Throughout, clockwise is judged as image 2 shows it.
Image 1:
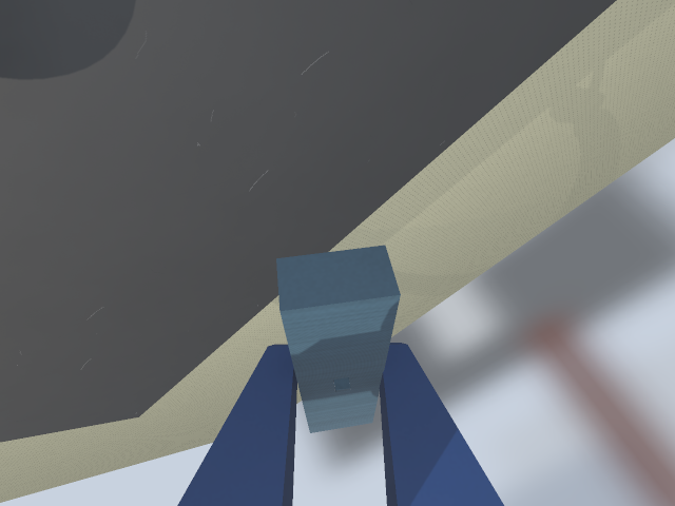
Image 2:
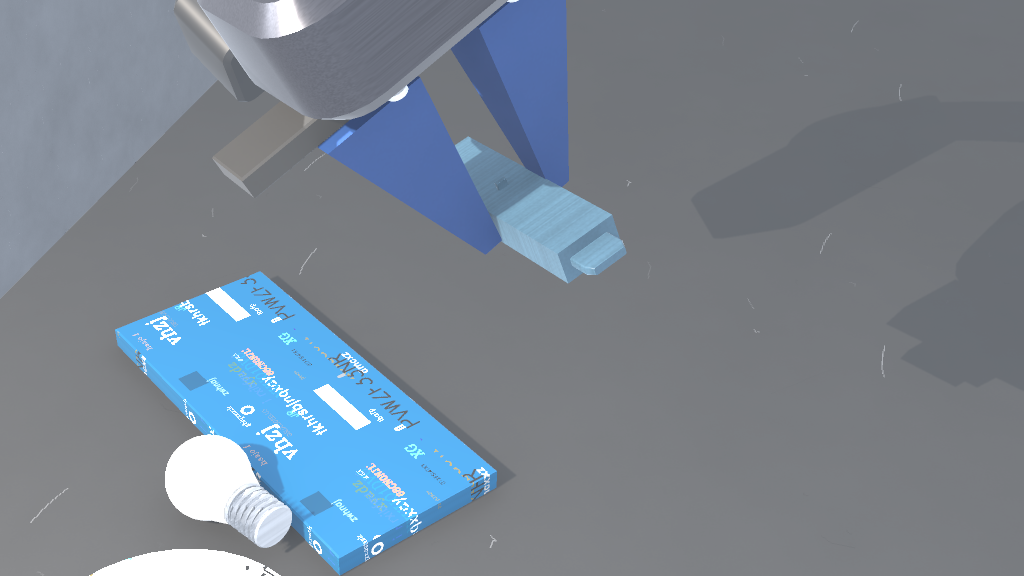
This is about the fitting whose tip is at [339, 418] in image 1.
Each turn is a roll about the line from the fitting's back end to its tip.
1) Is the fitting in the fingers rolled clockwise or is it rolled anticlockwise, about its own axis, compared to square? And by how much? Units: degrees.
clockwise, 8 degrees
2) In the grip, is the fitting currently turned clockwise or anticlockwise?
clockwise
